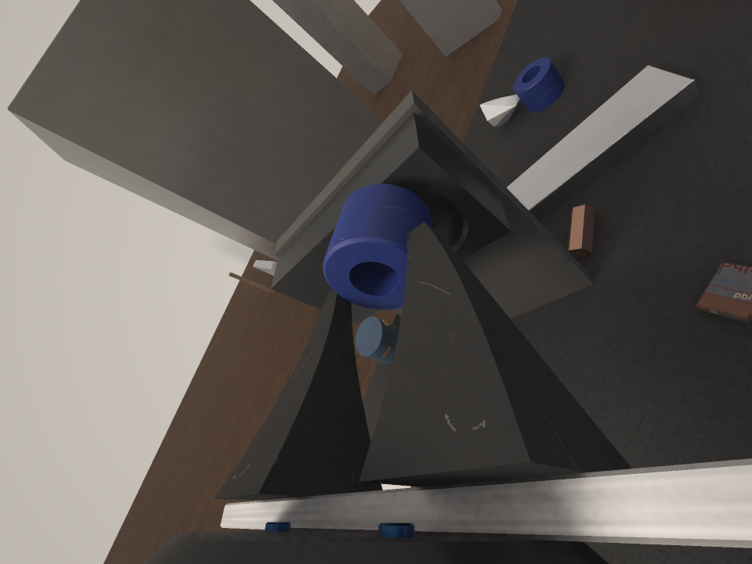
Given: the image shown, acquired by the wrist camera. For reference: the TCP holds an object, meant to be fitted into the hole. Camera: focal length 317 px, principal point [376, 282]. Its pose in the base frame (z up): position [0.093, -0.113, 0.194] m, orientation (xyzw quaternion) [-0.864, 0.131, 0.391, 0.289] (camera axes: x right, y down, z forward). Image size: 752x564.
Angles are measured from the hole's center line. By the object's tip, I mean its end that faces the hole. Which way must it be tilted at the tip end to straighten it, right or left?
left
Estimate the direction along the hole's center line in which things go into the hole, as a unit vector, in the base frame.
[0.00, 1.00, 0.00]
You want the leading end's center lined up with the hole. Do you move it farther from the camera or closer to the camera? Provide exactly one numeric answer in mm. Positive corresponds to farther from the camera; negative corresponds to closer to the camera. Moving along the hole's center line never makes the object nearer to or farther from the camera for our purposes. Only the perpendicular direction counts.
+12.2
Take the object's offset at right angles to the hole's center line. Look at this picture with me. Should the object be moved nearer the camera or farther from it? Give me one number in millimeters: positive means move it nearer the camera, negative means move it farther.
-12.2 mm
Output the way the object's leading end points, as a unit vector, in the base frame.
[0.05, 0.99, -0.15]
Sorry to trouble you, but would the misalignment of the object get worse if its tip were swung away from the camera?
Yes
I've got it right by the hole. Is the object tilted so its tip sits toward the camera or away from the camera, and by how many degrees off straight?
Tip away from the camera, 4°
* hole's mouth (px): [416, 234]
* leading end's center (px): [385, 224]
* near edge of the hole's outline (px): [415, 197]
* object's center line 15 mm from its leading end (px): [379, 254]
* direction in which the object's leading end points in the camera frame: [0.15, -0.75, 0.64]
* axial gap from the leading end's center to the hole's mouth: 5.7 mm
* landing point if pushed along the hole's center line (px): [385, 213]
